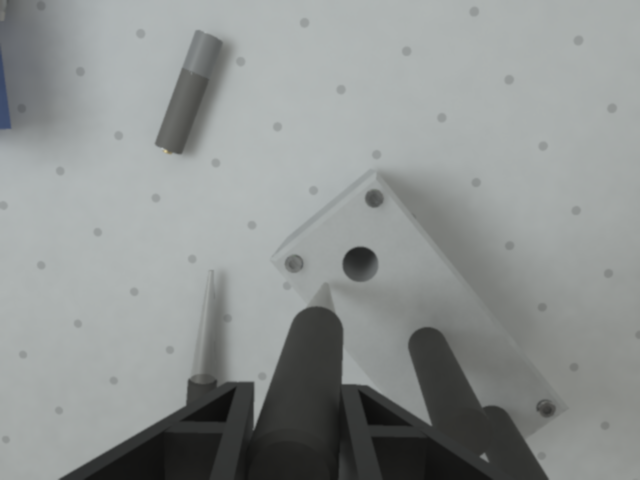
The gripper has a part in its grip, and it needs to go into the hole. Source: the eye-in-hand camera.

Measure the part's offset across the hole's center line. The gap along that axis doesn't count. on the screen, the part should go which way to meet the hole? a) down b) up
b
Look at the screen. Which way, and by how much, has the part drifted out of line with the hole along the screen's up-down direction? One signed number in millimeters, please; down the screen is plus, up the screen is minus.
+6 mm
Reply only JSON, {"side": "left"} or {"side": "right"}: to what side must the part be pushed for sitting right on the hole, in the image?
{"side": "right"}
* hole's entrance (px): (360, 264)
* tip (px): (325, 285)
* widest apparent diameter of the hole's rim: 36 px
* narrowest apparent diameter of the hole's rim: 35 px
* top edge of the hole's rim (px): (360, 246)
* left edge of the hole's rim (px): (342, 264)
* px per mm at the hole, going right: 3.4
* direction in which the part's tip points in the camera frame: [0.05, -0.14, 0.99]
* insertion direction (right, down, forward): [0.05, -0.14, 0.99]
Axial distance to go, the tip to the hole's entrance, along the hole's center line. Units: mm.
Unclear when looking along the axis: about 0 to 13 mm. A side view would settle it.
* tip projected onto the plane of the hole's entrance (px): (325, 282)
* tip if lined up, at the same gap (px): (360, 266)
